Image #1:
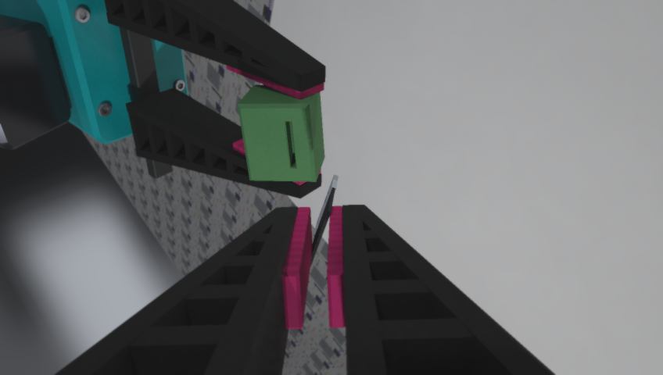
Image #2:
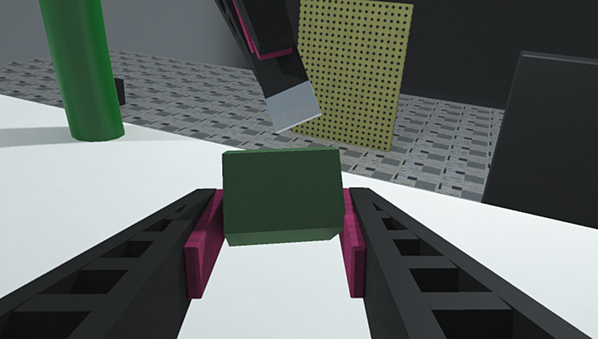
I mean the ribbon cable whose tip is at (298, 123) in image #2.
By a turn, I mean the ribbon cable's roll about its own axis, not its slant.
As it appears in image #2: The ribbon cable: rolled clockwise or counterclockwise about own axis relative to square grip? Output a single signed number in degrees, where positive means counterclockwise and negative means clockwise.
21.5
